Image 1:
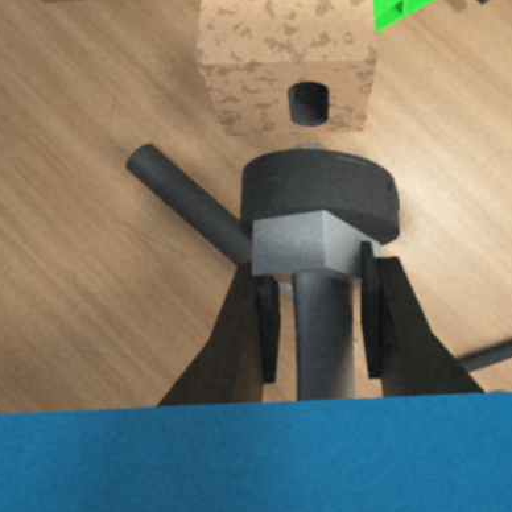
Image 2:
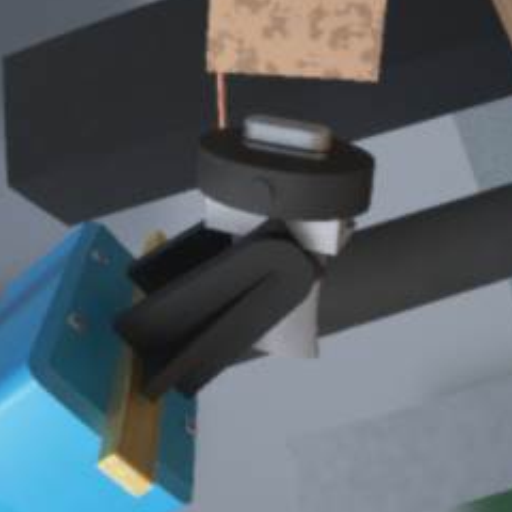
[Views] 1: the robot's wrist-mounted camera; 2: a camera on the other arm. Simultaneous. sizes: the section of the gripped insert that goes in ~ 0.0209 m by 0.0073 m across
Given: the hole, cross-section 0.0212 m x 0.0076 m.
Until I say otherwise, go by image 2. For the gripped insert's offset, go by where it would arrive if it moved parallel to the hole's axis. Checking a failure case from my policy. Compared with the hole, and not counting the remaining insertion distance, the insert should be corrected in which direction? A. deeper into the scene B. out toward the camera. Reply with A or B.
A
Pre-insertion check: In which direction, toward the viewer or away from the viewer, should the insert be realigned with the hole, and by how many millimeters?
Away from the viewer, 3 mm
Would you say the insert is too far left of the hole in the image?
Yes
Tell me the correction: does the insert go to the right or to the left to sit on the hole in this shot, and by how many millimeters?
To the right, 1 millimeter
